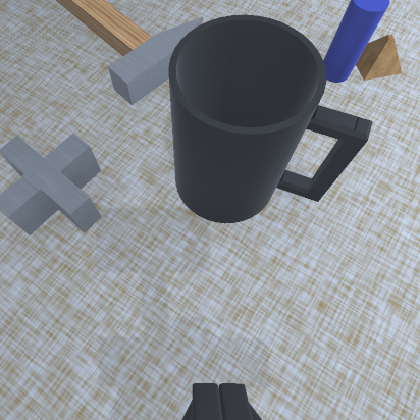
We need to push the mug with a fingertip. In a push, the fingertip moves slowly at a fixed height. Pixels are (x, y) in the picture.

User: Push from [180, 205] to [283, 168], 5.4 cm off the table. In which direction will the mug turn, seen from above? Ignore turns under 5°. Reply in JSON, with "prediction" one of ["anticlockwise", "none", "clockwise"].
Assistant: {"prediction": "anticlockwise"}
